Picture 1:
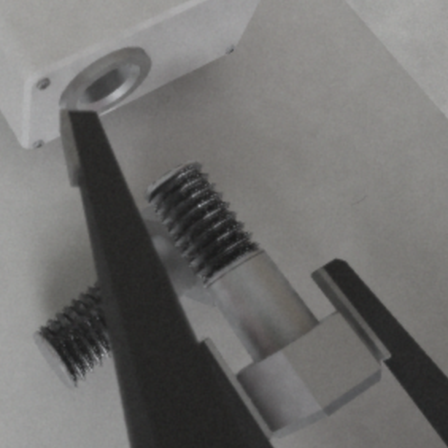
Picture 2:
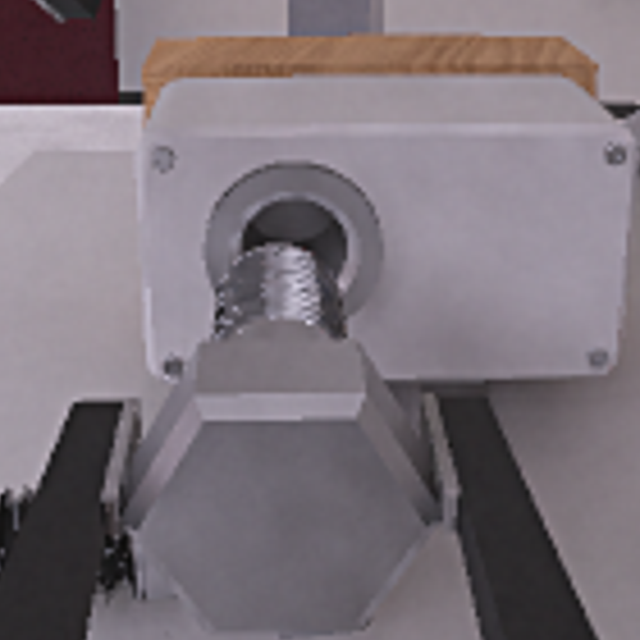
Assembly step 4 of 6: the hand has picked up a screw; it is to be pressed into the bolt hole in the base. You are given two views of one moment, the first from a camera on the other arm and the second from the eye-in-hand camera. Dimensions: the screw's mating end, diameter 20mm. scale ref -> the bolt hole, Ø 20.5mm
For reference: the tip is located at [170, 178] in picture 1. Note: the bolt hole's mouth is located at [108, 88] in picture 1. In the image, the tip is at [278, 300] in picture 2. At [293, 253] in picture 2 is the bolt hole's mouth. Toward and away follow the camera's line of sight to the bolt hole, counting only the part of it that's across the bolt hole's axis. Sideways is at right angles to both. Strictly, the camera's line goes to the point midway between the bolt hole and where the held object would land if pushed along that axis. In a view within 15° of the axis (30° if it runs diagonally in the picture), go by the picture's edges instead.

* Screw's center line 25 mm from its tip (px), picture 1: [224, 254]
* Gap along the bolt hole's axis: 36.4 mm
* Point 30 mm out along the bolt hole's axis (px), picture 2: [297, 316]
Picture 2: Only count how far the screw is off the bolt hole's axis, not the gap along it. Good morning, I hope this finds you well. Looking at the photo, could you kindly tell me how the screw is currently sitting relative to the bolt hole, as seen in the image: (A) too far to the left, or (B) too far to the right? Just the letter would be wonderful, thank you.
A
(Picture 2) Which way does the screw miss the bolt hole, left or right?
left
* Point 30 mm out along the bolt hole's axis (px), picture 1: [162, 163]
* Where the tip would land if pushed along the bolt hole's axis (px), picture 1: [102, 84]
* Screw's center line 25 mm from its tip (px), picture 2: [279, 368]
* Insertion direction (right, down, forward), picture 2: [0.00, -0.36, 0.93]
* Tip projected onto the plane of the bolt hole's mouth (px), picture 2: [277, 226]
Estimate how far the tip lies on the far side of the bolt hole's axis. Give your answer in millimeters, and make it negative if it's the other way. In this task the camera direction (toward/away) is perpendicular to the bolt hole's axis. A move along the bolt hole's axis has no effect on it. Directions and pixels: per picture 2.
-5.5
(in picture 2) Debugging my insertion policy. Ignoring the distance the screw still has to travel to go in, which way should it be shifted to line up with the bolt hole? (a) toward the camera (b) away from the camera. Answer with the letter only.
b
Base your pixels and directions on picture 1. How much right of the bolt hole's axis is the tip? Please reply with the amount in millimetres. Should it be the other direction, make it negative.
-0.6
